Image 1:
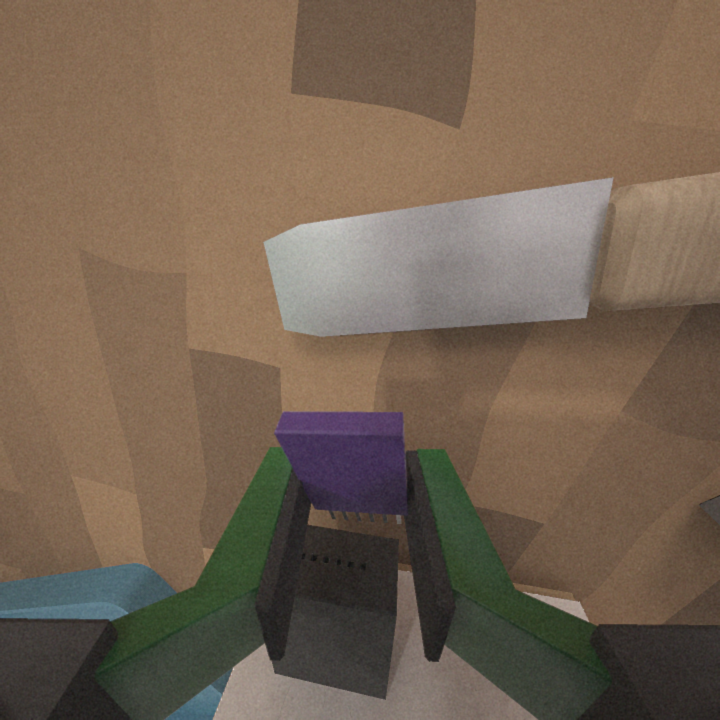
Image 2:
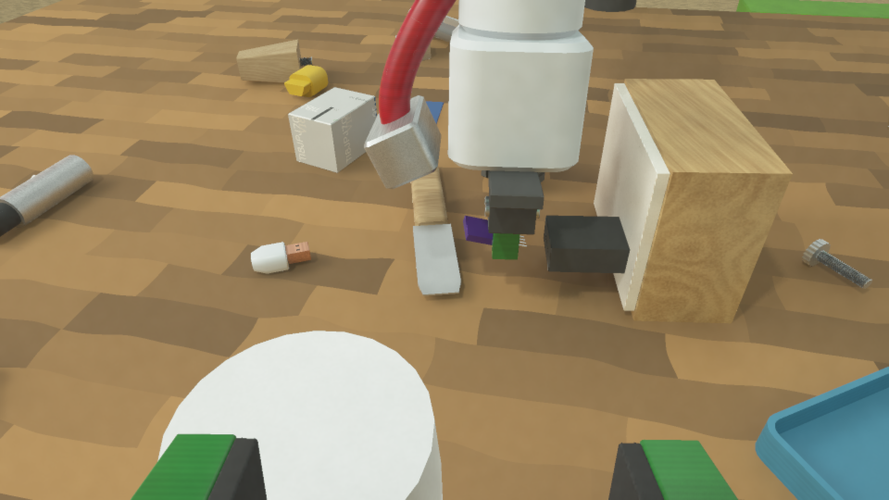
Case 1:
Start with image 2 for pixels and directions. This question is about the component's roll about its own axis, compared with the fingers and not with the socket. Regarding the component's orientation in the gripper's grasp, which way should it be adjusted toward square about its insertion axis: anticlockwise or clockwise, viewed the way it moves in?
Anticlockwise
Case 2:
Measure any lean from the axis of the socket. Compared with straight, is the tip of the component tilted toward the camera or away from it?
The tip is tilted 15° away from the camera.
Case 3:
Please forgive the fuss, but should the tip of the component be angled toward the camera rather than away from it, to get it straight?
Yes
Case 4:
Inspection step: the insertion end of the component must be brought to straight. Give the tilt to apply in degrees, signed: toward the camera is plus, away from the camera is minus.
15°
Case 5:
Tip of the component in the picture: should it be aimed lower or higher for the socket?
higher
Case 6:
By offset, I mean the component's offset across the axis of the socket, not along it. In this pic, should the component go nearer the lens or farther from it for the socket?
Nearer
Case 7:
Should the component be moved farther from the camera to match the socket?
No
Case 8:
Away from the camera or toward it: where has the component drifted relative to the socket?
Away from it
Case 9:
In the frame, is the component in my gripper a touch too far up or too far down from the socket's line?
up
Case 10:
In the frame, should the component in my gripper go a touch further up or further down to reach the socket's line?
down
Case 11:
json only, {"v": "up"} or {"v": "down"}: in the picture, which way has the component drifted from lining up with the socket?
{"v": "up"}
